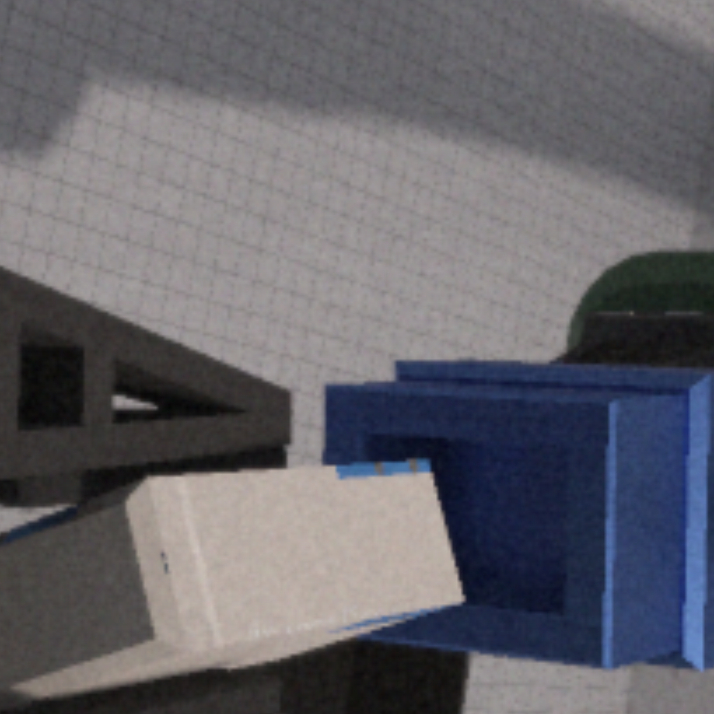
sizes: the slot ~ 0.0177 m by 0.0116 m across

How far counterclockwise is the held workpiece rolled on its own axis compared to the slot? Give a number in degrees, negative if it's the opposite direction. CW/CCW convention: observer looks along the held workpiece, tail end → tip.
20
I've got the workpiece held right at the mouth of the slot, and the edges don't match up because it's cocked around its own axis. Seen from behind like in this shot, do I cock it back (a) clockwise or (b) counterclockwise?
a
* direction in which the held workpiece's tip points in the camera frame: [0.51, 0.04, 0.86]
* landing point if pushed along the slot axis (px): (494, 538)
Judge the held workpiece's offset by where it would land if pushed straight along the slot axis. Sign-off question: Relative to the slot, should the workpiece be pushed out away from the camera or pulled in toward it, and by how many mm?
Out away from the camera, 2.7 mm
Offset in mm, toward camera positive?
2.7 mm
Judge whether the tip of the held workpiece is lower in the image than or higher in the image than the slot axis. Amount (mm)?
lower, 1.6 mm
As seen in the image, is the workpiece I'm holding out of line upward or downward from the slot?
downward
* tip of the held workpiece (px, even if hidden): (358, 561)
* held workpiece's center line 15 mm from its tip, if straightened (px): (204, 586)
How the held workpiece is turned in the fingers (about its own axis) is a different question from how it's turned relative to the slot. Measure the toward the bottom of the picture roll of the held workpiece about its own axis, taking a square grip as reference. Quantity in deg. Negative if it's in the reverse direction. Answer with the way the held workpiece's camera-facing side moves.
-20
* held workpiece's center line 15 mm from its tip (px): (204, 581)
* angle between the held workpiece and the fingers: 1°
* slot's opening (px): (458, 521)
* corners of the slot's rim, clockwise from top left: (357, 432), (569, 446), (565, 615), (353, 591)
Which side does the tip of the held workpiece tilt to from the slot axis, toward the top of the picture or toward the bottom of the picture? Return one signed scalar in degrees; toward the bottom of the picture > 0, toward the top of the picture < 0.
1
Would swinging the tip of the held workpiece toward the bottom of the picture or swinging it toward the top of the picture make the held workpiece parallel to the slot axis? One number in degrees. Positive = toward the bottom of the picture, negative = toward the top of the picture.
-1
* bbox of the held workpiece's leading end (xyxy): [266, 478, 456, 640]
